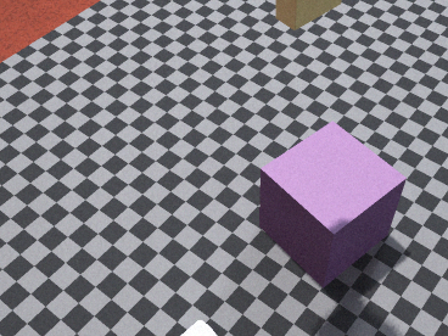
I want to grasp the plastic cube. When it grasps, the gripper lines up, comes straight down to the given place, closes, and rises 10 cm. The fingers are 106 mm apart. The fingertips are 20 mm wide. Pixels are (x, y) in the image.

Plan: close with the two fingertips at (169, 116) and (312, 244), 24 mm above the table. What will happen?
A finger hits the plastic cube on the way in.
